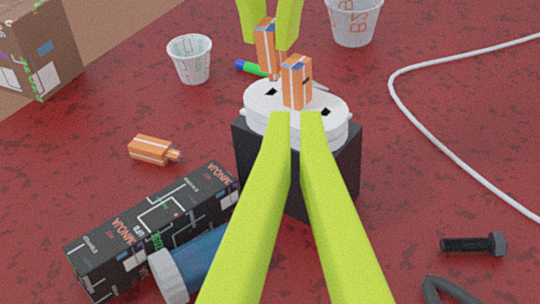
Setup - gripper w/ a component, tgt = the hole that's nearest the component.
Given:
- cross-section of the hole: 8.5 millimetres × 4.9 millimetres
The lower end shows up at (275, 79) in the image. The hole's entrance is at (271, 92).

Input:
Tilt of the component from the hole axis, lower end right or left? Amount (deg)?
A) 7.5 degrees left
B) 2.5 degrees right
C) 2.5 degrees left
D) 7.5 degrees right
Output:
B

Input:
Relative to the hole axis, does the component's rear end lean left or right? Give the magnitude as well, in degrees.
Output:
left, 2.5 degrees

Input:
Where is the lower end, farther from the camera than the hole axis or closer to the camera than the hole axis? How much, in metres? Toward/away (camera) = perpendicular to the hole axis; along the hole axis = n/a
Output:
farther, 0.003 m

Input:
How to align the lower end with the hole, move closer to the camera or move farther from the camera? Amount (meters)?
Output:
closer, 0.003 m

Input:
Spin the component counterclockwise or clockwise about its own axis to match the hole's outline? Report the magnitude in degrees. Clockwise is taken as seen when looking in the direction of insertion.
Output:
Hard to tell from this view: somewhere between 37.0 degrees clockwise and 7.0 degrees clockwise. A closer look or another angle would help.
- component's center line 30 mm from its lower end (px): (269, 31)
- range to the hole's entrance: 29.9 cm
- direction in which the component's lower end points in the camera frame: [0.08, 0.76, 0.64]
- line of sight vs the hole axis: 53.1 degrees
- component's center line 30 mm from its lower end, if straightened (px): (271, 30)
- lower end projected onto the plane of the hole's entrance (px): (276, 88)
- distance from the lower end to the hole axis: 0.004 m
